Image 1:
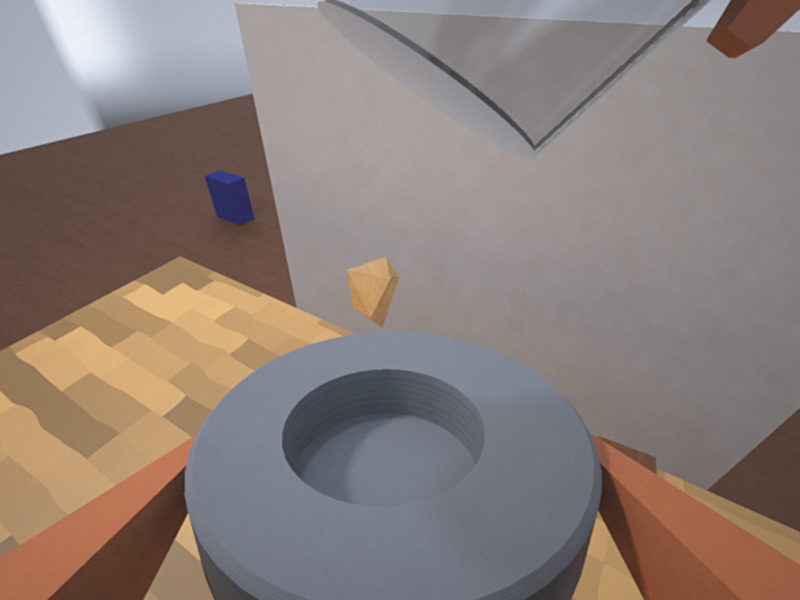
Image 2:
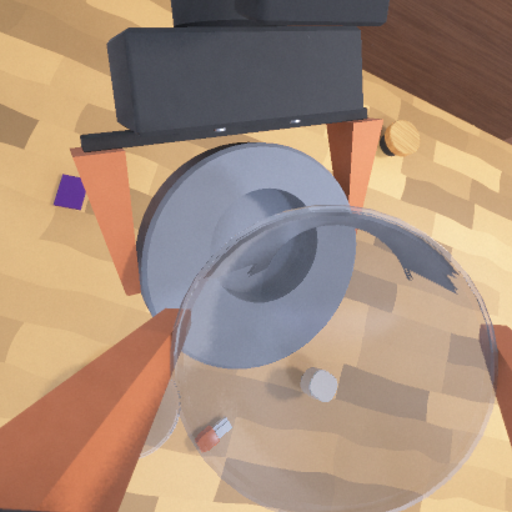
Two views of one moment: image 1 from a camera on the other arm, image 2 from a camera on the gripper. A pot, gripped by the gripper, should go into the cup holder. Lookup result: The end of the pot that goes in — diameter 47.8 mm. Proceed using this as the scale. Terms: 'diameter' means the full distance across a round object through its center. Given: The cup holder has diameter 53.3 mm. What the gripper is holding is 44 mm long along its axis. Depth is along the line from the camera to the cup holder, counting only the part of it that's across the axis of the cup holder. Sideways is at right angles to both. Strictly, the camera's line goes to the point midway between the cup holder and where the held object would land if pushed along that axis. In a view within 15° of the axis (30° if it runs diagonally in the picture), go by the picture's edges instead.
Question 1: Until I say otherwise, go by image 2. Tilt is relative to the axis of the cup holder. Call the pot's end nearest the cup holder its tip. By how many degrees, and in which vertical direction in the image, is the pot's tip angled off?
17° up
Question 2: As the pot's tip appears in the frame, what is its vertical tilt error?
Tip tilted up
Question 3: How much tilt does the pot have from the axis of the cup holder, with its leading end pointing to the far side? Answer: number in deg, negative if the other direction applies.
27
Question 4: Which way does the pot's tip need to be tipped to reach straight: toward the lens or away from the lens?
Toward the lens, by 27°.
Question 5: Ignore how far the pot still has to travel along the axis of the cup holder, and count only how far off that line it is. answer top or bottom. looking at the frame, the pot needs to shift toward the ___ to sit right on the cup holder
top
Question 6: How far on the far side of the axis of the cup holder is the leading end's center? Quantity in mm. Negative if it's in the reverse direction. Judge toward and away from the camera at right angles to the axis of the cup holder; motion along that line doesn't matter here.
-8.7
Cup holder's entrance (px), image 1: (384, 421)
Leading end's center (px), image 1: (431, 90)
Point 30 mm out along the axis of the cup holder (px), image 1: (383, 319)
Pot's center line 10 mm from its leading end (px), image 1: (461, 37)
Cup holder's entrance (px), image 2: (267, 245)
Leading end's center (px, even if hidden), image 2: (335, 297)
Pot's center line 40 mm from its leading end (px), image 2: (332, 359)
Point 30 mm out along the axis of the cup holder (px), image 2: (295, 259)
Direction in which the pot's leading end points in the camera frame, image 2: [0.04, -0.07, 1.00]
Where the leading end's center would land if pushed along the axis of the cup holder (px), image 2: (246, 246)
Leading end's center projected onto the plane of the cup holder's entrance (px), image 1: (421, 425)
